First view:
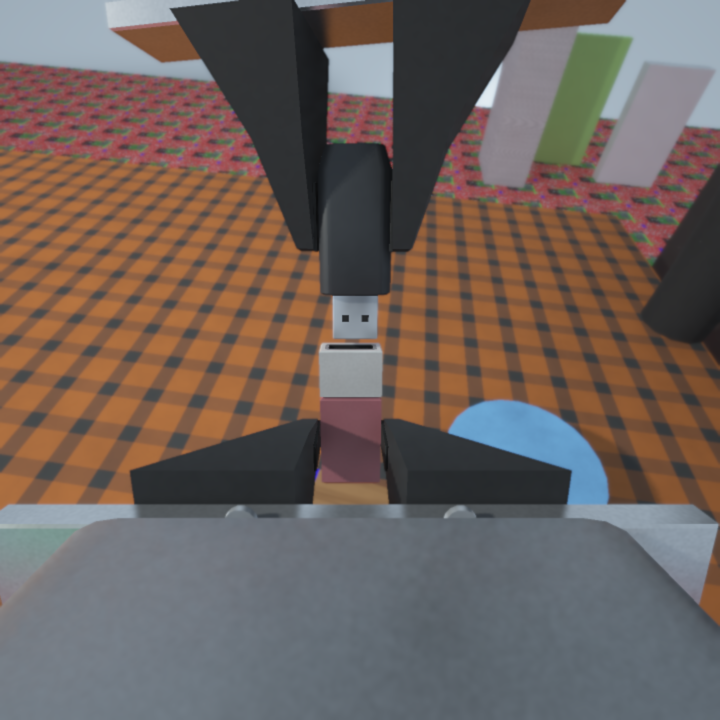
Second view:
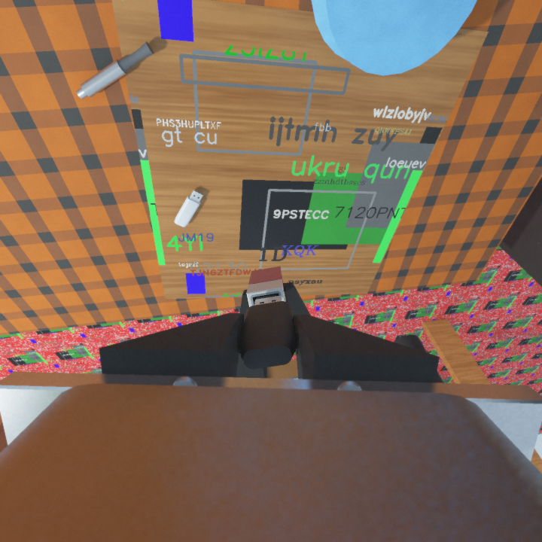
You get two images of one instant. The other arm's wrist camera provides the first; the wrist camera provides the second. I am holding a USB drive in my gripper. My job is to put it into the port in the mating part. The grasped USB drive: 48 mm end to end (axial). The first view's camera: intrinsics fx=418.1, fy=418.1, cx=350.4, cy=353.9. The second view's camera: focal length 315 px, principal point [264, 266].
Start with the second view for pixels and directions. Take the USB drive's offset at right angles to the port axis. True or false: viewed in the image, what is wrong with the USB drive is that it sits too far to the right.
True
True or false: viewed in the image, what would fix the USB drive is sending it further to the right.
False
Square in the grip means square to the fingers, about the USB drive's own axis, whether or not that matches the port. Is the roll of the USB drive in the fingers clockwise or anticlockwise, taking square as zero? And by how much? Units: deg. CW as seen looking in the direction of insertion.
11 deg anticlockwise
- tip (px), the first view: [355, 337]
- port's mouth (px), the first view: [350, 346]
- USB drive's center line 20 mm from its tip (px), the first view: [355, 263]
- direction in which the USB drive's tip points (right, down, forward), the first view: [0.00, 0.96, 0.26]
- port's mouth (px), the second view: [266, 299]
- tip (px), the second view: [268, 301]
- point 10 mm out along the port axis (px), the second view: [266, 307]
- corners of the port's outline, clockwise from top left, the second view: [252, 297], [278, 292], [280, 302], [254, 306]
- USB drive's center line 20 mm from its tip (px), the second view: [268, 319]
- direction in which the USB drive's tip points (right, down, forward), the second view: [0.02, -0.25, 0.97]
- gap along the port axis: 3 mm
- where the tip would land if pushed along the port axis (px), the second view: [268, 299]
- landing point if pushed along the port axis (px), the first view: [355, 347]
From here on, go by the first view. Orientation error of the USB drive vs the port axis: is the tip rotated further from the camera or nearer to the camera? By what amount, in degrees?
0 deg
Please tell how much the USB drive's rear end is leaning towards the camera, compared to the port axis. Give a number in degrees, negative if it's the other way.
0
